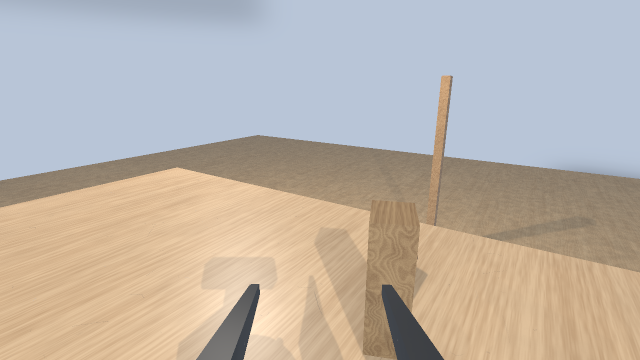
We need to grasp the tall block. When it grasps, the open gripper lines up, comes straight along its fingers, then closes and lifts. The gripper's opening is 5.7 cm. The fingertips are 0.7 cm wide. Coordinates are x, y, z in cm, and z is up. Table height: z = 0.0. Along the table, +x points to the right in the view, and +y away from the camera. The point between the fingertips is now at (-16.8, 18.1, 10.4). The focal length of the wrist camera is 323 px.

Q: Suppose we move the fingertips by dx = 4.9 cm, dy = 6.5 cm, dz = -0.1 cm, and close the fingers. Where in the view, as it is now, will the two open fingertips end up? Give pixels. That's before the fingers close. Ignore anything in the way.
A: (350, 230) and (437, 230)

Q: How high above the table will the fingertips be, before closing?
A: 10.3 cm

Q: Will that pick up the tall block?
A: No.
